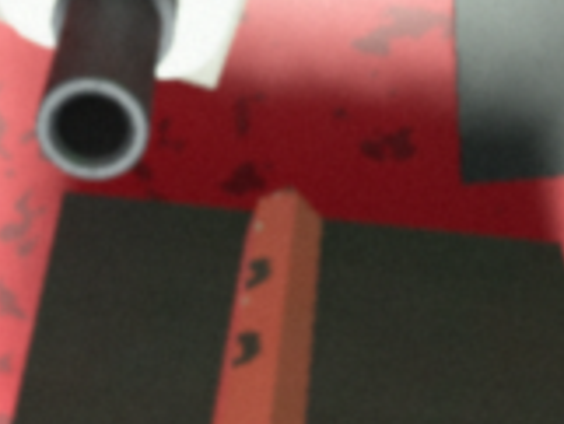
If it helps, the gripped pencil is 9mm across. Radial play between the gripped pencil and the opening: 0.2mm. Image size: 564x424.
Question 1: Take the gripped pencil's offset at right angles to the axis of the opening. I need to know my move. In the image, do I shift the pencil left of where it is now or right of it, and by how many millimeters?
Left of it, 25.6 mm
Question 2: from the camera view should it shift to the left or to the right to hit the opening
to the left
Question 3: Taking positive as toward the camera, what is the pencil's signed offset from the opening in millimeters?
-5.3 mm
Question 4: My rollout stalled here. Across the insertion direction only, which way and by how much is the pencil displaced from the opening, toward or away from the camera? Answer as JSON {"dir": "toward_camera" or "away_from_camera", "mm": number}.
{"dir": "away_from_camera", "mm": 5.3}
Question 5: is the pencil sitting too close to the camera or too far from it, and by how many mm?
too far from the camera, 5.3 mm
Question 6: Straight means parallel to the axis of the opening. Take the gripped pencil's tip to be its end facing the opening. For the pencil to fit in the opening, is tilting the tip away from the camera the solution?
No
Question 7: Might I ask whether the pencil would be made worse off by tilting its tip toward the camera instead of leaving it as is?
No
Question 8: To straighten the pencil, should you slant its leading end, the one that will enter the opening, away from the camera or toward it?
toward
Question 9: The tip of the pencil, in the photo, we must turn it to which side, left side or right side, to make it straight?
left
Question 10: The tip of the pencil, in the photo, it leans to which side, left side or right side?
right
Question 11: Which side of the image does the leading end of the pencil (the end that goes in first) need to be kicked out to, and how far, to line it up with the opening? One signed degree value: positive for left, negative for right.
4°
